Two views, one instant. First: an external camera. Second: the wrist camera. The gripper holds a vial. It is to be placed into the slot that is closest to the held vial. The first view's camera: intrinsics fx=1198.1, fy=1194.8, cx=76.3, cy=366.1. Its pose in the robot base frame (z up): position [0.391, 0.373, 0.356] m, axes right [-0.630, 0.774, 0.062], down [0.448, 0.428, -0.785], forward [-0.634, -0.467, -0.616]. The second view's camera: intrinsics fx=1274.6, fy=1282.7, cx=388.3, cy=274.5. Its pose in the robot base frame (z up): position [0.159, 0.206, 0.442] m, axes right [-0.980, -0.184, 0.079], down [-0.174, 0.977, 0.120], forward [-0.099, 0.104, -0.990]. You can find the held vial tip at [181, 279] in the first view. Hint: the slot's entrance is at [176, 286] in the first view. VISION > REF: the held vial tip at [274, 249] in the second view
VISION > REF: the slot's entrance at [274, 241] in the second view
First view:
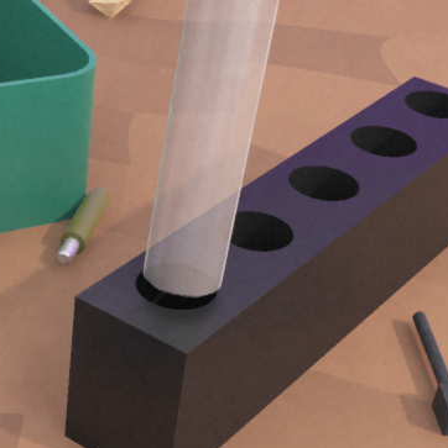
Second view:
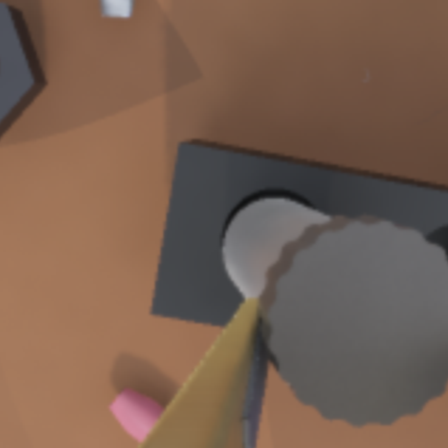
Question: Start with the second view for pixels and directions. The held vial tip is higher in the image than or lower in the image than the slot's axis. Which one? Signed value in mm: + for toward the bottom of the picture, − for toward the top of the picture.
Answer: 1
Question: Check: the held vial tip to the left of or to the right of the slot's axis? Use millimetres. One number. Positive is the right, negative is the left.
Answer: 0
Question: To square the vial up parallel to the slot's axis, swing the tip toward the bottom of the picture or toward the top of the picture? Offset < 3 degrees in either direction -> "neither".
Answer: neither
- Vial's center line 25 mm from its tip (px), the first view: [197, 195]
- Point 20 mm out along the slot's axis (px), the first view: [185, 223]
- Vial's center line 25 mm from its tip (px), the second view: [289, 261]
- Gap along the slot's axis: 3 mm
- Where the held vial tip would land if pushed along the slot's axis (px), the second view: [274, 248]
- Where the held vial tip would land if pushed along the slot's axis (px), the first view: [180, 287]
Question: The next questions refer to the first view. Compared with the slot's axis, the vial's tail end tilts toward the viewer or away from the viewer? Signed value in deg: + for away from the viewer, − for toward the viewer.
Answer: 7
